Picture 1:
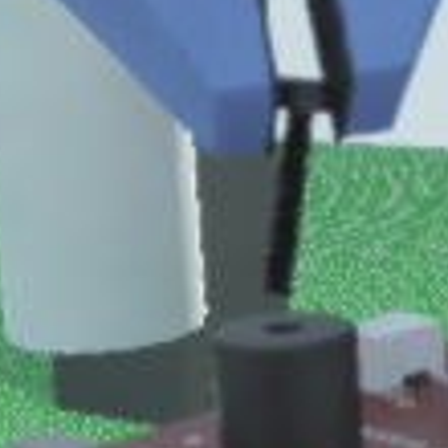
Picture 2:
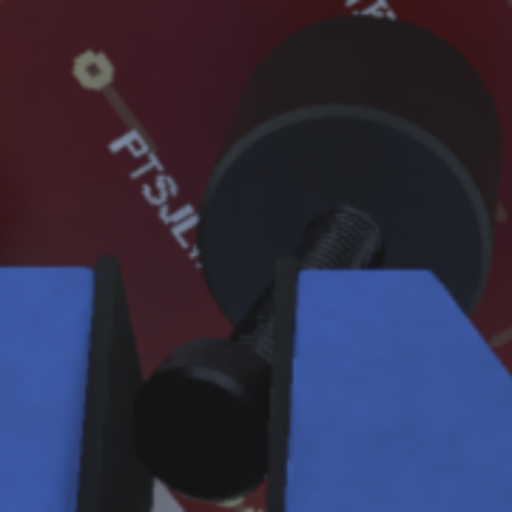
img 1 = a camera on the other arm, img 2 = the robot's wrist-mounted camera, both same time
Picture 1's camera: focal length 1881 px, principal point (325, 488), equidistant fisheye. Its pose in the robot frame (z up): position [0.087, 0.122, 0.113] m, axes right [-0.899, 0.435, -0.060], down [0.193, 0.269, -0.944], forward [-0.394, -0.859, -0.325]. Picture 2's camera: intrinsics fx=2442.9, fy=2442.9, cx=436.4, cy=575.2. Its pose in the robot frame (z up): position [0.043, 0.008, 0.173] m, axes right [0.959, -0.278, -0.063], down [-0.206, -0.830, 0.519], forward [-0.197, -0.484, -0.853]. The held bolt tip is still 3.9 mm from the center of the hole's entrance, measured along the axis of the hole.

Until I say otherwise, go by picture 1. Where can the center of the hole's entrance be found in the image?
(283, 328)

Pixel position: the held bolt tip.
(276, 292)

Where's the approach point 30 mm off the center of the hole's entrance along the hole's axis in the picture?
(261, 0)

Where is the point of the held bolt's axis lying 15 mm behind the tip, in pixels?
(298, 128)

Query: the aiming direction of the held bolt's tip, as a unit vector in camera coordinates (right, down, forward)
[-0.13, 0.95, 0.29]

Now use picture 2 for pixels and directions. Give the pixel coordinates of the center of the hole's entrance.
(342, 249)

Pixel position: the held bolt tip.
(349, 235)

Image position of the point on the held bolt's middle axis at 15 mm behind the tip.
(237, 386)

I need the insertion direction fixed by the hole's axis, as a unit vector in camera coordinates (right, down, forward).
[0.06, -0.52, 0.85]

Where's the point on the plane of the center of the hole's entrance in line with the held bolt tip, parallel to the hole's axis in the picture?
(357, 200)

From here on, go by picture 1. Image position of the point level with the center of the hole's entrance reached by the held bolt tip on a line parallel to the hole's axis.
(279, 334)

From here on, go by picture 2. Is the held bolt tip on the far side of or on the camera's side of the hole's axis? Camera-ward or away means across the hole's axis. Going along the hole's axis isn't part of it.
Camera's side

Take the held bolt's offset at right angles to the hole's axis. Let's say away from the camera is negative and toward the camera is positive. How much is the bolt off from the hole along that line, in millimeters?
+2.5 mm
